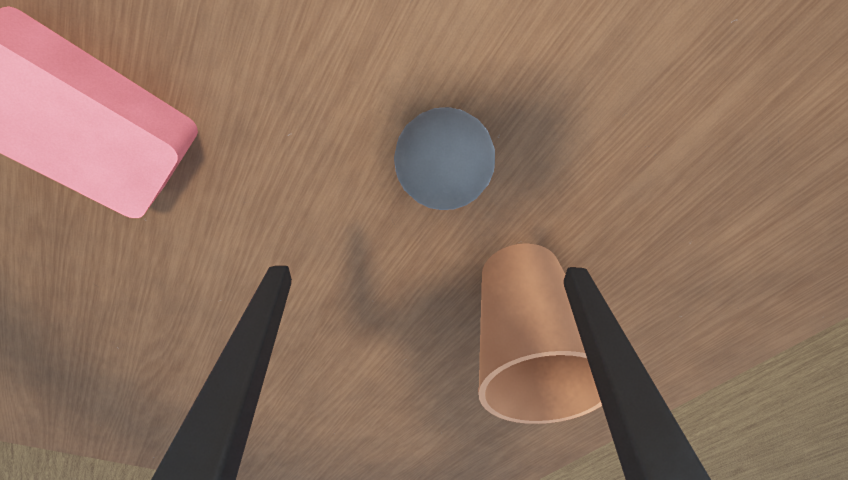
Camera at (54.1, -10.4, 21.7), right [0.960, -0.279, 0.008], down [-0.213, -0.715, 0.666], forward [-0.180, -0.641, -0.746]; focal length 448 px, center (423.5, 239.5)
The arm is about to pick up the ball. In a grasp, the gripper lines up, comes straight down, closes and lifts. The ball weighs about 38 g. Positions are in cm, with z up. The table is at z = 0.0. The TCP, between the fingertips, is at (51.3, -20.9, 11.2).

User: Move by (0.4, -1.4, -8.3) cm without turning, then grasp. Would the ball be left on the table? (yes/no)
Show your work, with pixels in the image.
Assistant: Open fingertips: (347, 169) and (534, 171)
Their height above the table: 3.0 cm
Way in: clear.
The fingers overlap it by 2.0 cm from their tips.
Width at the pads: 4.7 cm
Once gripped, the pads press on it about 10° from head-on.
Weight: about 38 g
Center of mass: (444, 159), 0.3 cm horizontally from the middle of where it's gripped
The pads can hold that.
Answer: no

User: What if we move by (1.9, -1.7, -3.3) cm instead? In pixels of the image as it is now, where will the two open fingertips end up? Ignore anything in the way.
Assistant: (368, 233) and (595, 234)

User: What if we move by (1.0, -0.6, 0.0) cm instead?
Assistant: (324, 278) and (595, 280)

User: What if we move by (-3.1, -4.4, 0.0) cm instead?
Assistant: (272, 359) and (497, 360)

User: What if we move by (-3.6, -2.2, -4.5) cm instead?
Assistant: (263, 250) and (466, 251)
